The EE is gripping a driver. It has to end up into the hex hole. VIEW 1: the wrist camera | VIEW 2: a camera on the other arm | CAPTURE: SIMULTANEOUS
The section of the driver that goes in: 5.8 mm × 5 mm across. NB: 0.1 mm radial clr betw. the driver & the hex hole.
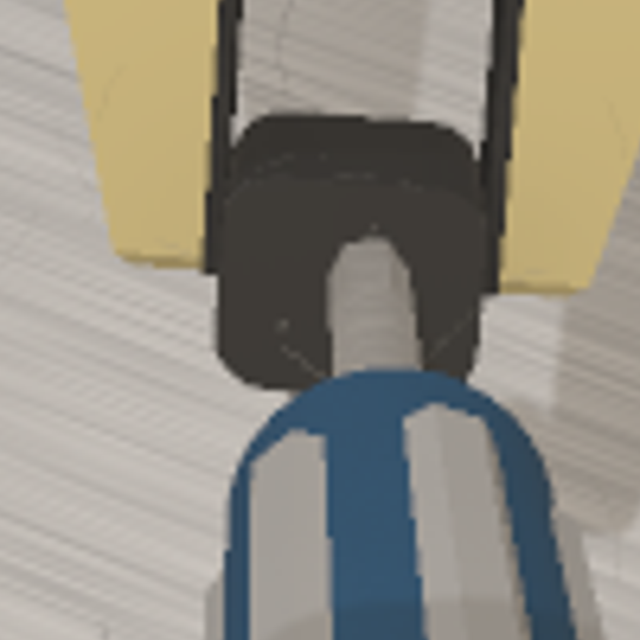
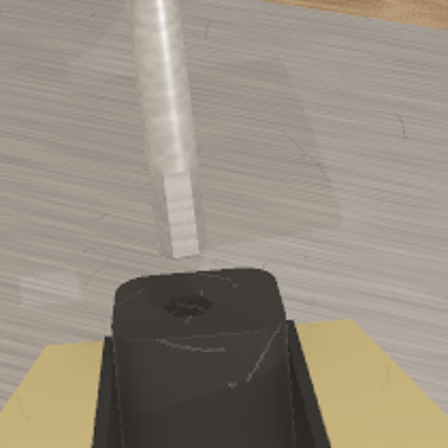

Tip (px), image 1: (368, 272)
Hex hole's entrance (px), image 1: (365, 280)
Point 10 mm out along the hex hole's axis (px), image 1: (364, 331)
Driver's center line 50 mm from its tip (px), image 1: (399, 619)
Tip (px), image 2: (183, 250)
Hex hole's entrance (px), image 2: (188, 305)
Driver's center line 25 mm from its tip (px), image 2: (156, 34)
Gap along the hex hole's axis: 8.2 mm
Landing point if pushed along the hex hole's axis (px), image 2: (189, 320)
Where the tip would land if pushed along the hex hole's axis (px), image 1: (368, 232)
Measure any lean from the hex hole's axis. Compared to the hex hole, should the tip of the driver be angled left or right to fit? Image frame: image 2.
Left.
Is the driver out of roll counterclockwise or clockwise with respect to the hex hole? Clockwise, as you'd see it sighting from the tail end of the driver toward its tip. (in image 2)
Counterclockwise
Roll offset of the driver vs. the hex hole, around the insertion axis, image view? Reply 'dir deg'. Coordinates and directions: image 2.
ccw 8
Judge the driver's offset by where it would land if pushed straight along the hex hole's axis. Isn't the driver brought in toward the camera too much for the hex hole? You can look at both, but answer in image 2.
Yes
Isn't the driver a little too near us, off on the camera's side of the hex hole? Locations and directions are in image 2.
Yes
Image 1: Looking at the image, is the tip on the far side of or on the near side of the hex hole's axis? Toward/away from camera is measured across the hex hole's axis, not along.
Near side
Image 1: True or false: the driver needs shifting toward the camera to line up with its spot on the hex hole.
False
